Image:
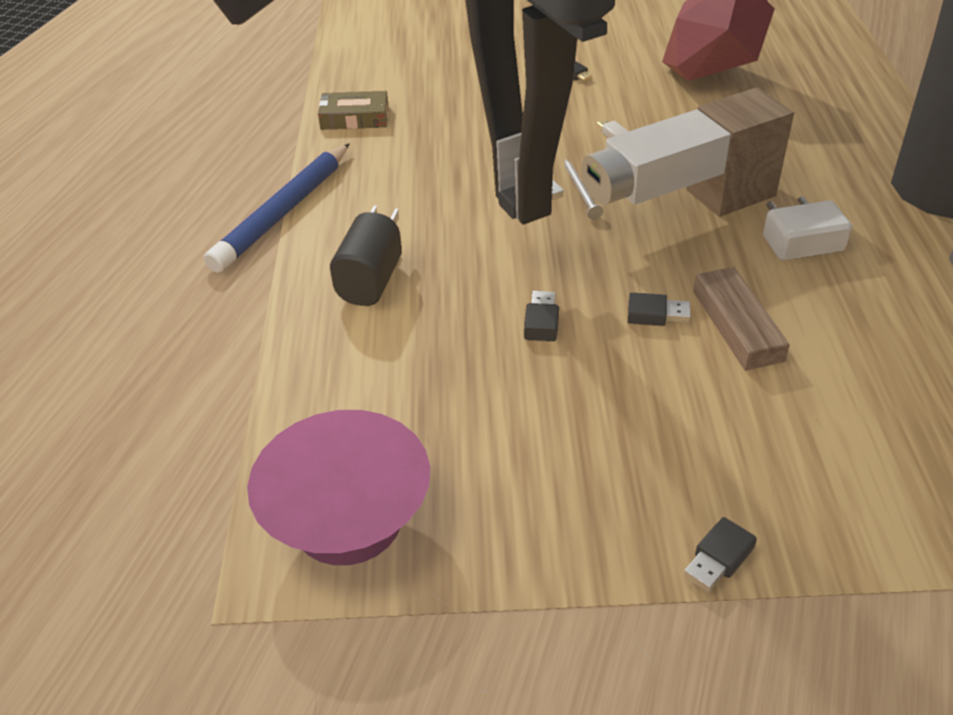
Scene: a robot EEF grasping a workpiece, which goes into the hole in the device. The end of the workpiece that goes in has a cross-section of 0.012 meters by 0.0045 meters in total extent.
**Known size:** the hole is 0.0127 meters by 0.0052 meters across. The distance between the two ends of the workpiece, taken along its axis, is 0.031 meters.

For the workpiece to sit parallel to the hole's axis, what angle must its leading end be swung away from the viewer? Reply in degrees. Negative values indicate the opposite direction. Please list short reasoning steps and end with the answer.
Leading end at (557, 187)
30 mm back along its center line: (508, 204)
If it were straight, that would be at (508, 204)
The difference has a component of 0.0 px away from the viewer
At about 0.75 px/mm, that's 0.0 / 0.75 = 0.0 mm
Its tail end leans asin(0.0 / 30) = 0° that way
So: 0

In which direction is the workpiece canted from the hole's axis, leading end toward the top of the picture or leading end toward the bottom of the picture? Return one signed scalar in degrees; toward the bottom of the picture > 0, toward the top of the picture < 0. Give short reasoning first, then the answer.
Leading end at (557, 187)
30 mm back along its center line: (508, 204)
If it were straight, that would be at (508, 204)
The difference has a component of 0.0 px toward the top of the picture
At about 1.94 px/mm, that's 0.0 / 1.94 = 0.0 mm
Its tail end leans asin(0.0 / 30) = 0° that way
So: 0

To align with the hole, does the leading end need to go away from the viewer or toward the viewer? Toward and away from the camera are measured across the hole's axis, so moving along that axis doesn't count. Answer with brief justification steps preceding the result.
Leading end at (557, 187), hole at (593, 174)
Gap along the axis ≈ 24.3 mm
Pushed straight in, it lands at (596, 174)
Its miss has a component of 2.8 px toward the viewer
Scale that way ≈ 0.89 px/mm
Offset = 2.8 / 0.89 = 3.1 mm
So: Away

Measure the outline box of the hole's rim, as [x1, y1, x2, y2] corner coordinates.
[587, 164, 600, 184]

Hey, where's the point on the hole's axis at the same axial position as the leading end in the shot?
(555, 187)

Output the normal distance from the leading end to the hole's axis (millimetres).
3.3 mm
